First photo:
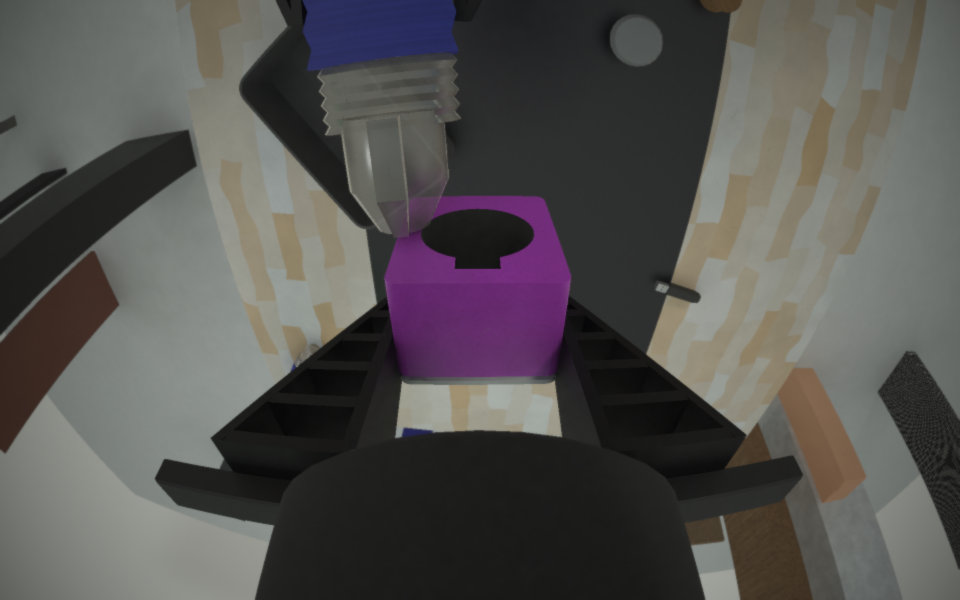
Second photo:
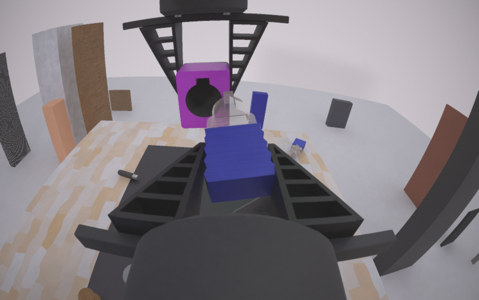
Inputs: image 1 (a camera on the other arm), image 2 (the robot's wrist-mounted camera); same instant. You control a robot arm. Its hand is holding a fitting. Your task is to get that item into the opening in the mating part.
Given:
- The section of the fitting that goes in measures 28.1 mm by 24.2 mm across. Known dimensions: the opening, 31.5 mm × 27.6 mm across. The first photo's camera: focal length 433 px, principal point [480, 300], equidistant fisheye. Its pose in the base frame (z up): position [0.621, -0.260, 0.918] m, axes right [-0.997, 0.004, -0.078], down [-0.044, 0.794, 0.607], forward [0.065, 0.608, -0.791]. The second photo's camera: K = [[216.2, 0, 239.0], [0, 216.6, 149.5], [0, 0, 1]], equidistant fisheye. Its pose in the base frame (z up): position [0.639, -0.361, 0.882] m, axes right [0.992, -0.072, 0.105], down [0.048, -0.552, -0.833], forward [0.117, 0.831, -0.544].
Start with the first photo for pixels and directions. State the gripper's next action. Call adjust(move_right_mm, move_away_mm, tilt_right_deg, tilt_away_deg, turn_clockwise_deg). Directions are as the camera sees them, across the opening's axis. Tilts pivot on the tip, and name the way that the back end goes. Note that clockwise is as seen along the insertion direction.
adjust(18.0, -4.6, 2, -5, 4)
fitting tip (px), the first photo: [404, 224]
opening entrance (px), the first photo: [477, 231]
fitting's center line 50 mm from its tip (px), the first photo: [382, 21]
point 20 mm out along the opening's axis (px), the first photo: [477, 152]
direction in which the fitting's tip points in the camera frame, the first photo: [0.05, 0.86, 0.51]
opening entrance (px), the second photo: [203, 100]
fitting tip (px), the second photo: [228, 104]
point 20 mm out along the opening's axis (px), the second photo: [201, 112]
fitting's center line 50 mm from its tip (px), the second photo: [235, 147]
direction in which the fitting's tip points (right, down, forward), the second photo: [-0.12, -0.65, 0.75]
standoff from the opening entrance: 0.8 mm
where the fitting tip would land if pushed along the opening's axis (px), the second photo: [228, 103]
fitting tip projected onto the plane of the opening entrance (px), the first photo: [404, 227]

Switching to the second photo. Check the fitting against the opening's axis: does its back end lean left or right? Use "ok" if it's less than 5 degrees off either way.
ok

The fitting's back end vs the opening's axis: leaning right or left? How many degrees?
right, 3 degrees

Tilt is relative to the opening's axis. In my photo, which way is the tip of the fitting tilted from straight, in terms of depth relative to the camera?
Toward the camera

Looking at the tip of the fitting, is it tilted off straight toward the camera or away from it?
Toward
